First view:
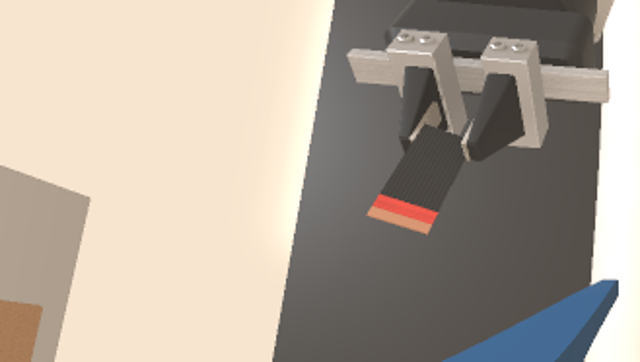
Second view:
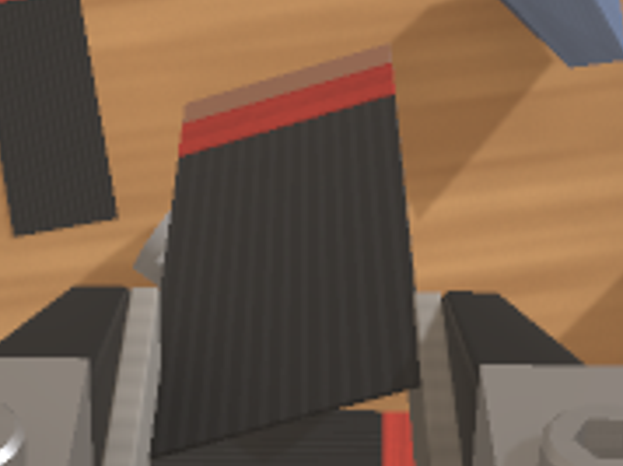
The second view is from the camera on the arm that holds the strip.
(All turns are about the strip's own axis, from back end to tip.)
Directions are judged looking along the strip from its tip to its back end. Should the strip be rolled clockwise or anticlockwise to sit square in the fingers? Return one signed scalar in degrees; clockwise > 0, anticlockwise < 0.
-19
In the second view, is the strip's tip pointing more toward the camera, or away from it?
Away
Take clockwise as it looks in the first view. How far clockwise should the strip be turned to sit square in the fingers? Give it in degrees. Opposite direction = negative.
-19
